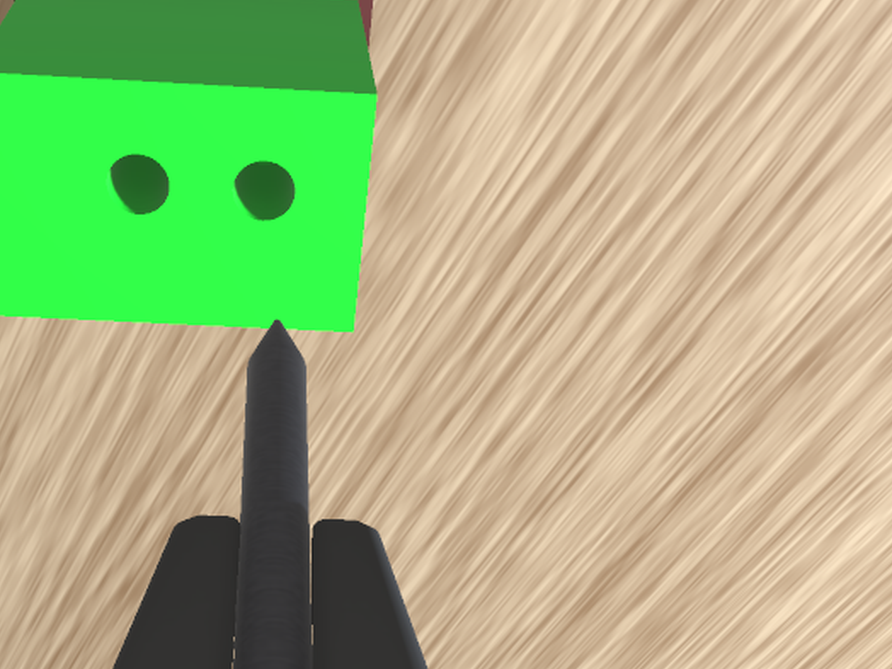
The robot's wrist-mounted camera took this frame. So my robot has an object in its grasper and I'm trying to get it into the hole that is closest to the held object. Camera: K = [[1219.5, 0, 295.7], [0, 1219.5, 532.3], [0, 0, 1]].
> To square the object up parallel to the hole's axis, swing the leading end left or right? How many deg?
1° left
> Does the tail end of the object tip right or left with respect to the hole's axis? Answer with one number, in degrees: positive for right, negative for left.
-1
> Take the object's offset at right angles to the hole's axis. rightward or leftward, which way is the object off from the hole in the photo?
rightward
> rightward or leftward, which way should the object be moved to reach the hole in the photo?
leftward
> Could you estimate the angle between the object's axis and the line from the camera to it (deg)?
30
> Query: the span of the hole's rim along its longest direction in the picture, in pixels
62
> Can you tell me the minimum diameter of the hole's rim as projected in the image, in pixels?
59
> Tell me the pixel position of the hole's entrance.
[263, 191]
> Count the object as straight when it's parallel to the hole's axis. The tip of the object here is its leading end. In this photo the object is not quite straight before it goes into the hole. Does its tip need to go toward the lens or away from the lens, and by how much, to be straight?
Away from the lens, 2°
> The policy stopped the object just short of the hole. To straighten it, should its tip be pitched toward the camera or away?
Its tip should be pitched away from the camera.
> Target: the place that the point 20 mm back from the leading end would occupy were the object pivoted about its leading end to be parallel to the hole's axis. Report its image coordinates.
[278, 440]
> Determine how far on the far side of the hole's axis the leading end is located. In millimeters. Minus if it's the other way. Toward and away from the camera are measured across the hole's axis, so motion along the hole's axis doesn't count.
-4
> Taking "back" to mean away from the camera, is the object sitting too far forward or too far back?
too far forward
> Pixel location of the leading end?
[277, 323]
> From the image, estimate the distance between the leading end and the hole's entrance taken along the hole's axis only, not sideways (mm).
41
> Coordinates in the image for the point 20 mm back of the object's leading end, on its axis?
[275, 448]
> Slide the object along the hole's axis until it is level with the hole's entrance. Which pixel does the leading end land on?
[276, 159]
